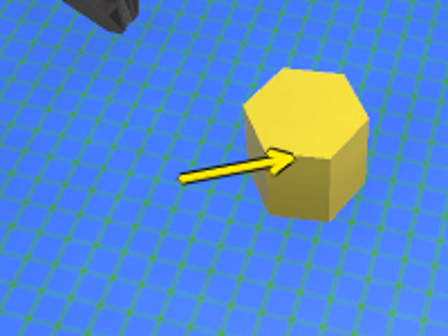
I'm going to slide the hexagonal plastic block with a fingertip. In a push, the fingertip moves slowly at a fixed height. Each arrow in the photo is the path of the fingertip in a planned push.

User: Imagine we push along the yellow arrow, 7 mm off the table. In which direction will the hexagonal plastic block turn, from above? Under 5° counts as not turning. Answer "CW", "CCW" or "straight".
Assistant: CW
